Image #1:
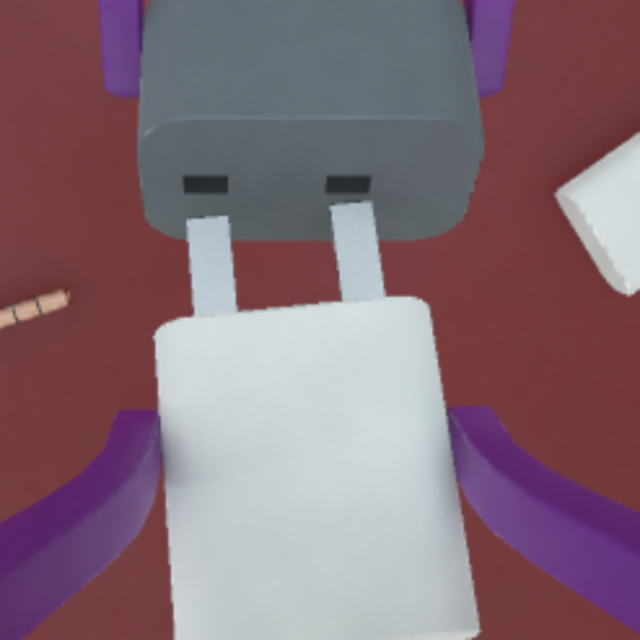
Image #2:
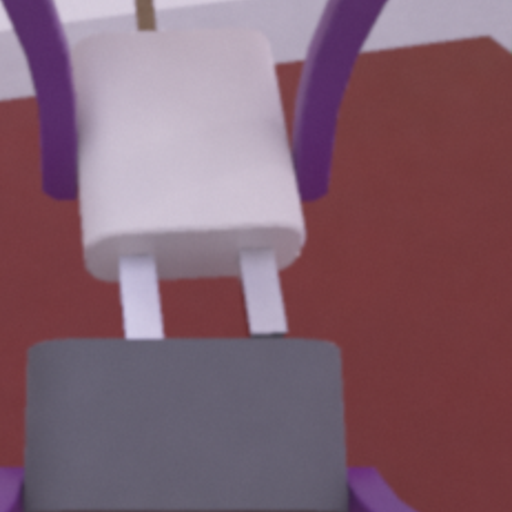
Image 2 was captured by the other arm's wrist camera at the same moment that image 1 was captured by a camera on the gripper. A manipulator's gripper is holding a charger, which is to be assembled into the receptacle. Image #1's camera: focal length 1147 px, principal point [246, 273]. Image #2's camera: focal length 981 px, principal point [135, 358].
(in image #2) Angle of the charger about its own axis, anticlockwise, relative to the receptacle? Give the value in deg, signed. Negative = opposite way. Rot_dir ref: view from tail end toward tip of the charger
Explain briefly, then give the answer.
Across its tip, its midline runs from [126, 348] to [285, 338]
Matched to the receptacle, that would run from [126, 350] to [285, 337]
So it's rolled about 3° anticlockwise
Answer: 3
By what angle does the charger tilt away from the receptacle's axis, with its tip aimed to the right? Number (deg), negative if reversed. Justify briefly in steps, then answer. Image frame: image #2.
Tip at [206, 343]
50 mm back along its center line: [176, 116]
If it were straight, that would be at [201, 86]
The difference has a component of 26.4 px to the left
At about 5.18 px/mm, that's 26.4 / 5.18 = 5.1 mm
Its tail end leans asin(5.1 / 50) = 6° that way, so its tip points to the right
Answer: 6
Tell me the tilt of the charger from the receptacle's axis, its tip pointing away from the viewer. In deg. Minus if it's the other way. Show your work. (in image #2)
Tip at [206, 343]
50 mm back along its center line: [176, 116]
If it were straight, that would be at [201, 86]
The difference has a component of 24.2 px away from the viewer
At about 2.53 px/mm, that's 24.2 / 2.53 = 9.6 mm
Its tail end leans asin(9.6 / 50) = 11° that way, so its tip points toward the viewer
Answer: -11
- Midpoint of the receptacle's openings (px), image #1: [276, 184]
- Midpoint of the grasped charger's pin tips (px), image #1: [278, 212]
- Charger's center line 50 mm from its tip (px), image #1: [316, 542]
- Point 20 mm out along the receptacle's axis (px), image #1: [280, 296]
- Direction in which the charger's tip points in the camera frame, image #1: [-0.09, -0.93, 0.35]
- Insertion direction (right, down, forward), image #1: [-0.01, -0.85, 0.53]
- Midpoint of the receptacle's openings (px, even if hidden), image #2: [209, 361]
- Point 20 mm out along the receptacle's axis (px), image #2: [207, 251]
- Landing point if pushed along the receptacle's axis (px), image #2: [206, 364]
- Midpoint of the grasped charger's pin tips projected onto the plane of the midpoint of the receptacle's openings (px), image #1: [278, 192]
